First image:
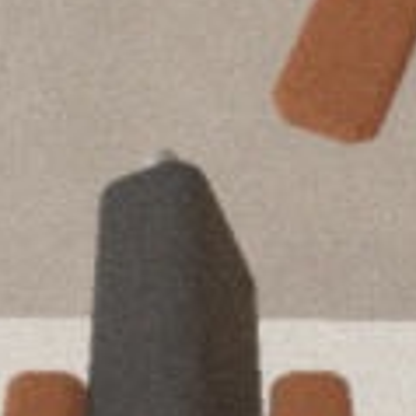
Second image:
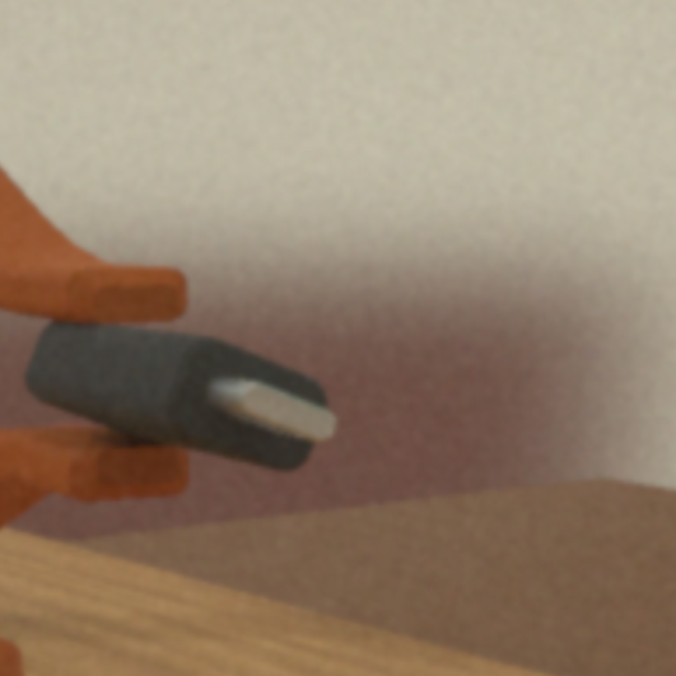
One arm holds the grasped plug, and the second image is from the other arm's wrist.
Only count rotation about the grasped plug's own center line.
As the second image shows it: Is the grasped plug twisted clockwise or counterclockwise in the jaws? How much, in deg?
Clockwise, 23°
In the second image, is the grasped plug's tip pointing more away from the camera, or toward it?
Toward
